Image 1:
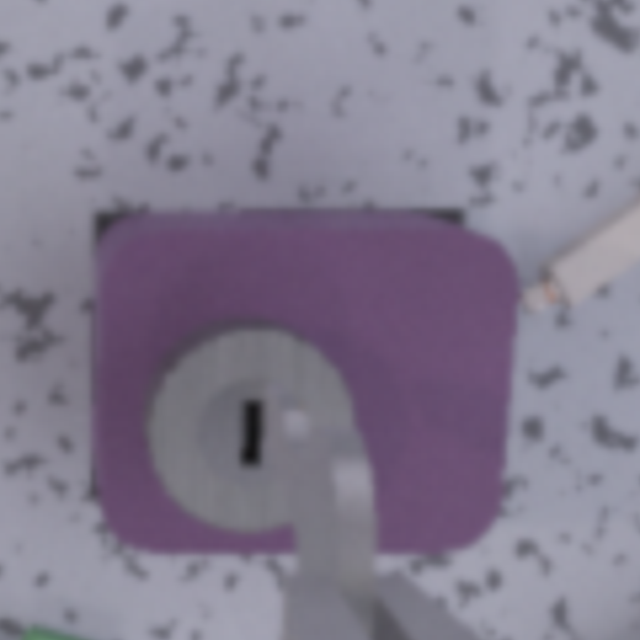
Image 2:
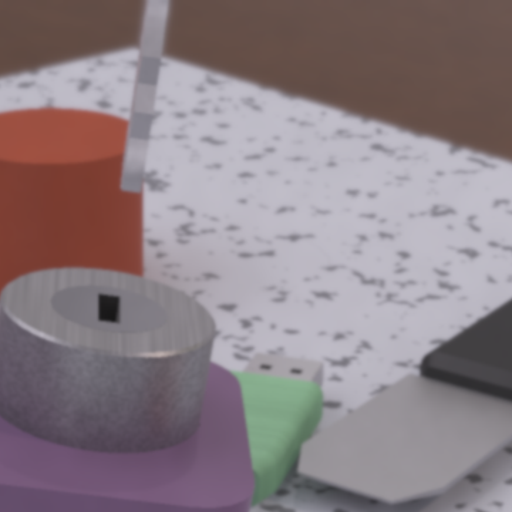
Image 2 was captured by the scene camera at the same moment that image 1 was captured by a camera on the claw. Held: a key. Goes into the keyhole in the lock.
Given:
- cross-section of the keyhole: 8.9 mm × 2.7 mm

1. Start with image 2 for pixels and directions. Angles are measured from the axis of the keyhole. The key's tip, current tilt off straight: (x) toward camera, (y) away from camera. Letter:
x
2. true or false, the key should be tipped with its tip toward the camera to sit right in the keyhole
false
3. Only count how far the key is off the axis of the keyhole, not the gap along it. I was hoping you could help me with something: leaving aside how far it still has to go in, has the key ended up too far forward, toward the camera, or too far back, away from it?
forward
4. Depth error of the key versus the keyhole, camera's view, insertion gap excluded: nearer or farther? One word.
nearer
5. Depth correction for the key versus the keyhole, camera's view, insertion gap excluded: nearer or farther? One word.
farther
